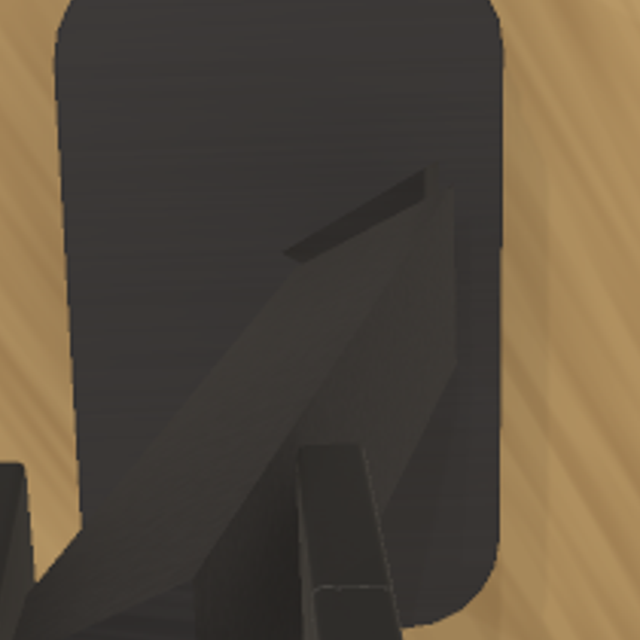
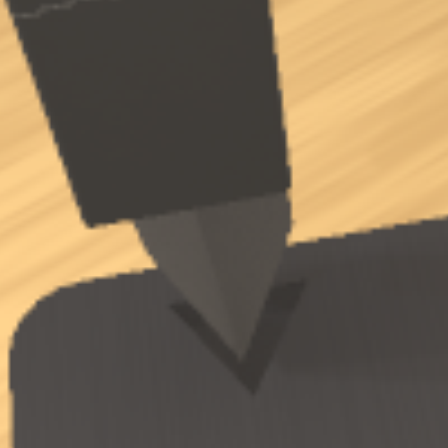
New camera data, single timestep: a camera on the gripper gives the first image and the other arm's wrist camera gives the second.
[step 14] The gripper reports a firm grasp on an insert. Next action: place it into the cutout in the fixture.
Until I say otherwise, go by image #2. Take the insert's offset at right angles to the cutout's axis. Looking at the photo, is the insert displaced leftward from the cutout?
Yes

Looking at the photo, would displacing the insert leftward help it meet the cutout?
No

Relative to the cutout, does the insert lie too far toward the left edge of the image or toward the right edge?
It lies too far toward the left edge.

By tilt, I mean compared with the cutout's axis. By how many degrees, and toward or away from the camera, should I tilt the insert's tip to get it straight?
18 degrees, toward the camera.

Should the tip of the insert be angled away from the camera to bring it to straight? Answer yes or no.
no

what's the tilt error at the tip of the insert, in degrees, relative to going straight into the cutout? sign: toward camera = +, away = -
-18°

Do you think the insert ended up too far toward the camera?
No

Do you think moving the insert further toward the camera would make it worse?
No

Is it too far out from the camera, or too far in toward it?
Too far out from the camera, 0.8 mm.
